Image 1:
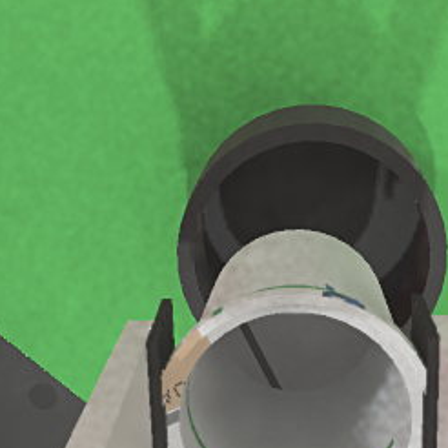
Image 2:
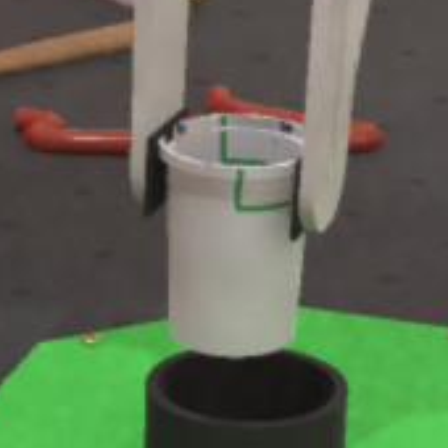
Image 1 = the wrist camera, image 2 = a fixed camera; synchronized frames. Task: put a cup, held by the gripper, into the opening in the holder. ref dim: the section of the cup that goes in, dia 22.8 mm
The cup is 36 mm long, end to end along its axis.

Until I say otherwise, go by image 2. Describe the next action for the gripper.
It's lined up and straight, so slide it straight in.
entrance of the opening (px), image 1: (311, 259)
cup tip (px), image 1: (297, 314)
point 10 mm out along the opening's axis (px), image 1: (311, 280)
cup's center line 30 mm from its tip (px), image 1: (295, 407)
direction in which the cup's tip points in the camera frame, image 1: [0.04, -0.34, 0.94]
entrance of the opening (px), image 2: (246, 384)
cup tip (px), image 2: (231, 331)
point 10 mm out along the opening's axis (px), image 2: (249, 334)
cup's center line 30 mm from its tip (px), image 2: (238, 172)
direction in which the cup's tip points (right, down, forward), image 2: [-0.01, 0.86, 0.52]
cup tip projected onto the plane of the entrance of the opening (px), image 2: (229, 391)
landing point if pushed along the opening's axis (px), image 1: (297, 287)

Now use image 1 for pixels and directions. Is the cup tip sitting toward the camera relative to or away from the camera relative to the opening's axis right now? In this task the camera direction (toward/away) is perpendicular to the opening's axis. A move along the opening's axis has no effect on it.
away

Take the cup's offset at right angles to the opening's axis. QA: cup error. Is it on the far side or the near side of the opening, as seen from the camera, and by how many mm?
Far side, 4 mm
